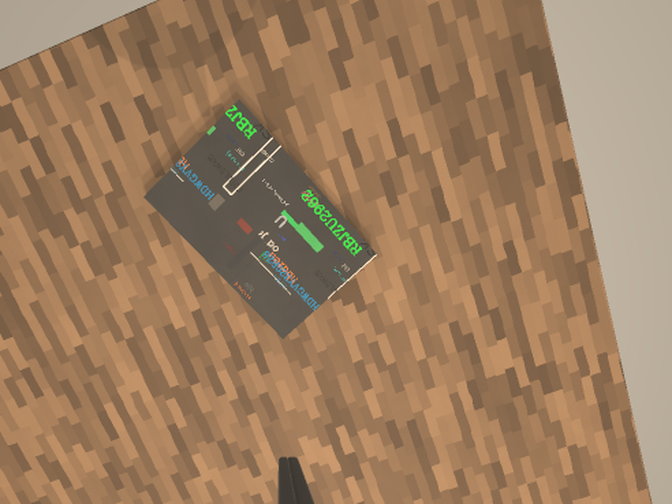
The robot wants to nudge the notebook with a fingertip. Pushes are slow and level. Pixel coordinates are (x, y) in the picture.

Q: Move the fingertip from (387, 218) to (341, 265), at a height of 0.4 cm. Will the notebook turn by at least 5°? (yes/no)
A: yes
